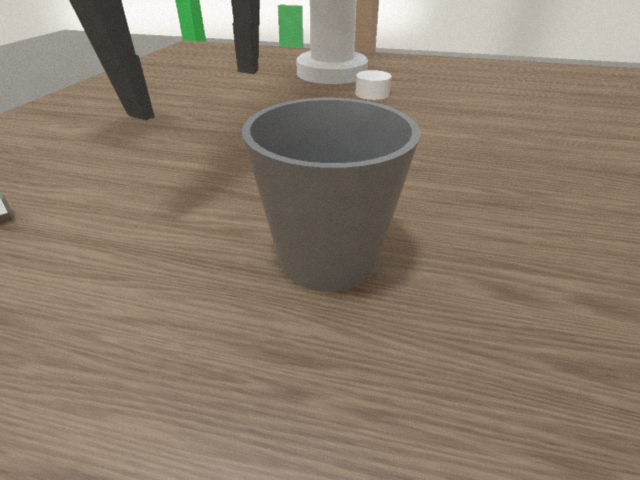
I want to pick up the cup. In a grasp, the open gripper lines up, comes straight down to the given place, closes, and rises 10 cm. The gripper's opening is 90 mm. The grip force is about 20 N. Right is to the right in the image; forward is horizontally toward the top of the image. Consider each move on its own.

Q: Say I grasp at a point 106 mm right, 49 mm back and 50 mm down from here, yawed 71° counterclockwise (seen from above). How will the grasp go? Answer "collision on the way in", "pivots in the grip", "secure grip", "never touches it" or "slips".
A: slips

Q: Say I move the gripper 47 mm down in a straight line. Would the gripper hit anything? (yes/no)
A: no

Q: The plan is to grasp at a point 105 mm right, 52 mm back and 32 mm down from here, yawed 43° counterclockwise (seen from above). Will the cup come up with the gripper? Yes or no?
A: No

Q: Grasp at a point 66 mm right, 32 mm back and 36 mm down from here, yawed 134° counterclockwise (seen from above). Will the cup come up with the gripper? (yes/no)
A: no

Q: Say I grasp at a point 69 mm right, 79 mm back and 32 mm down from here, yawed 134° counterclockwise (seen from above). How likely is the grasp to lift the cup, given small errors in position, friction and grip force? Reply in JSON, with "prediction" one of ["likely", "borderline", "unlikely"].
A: {"prediction": "borderline"}

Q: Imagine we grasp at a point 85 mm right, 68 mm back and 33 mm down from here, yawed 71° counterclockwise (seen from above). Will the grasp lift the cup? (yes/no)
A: yes

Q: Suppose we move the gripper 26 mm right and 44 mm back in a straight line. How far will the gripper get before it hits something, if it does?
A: All the way

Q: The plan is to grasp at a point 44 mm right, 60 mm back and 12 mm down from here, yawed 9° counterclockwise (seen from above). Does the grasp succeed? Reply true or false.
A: false

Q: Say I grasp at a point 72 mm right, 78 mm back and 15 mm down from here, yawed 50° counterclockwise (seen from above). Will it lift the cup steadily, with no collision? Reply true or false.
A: true

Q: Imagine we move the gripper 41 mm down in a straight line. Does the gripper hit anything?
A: No.

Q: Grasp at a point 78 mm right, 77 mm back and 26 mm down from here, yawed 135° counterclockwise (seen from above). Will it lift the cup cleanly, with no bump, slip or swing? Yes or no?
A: Yes

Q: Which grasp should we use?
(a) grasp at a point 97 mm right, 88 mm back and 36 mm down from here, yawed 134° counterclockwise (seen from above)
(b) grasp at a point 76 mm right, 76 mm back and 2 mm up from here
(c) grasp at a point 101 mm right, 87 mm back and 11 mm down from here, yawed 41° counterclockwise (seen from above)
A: (b)
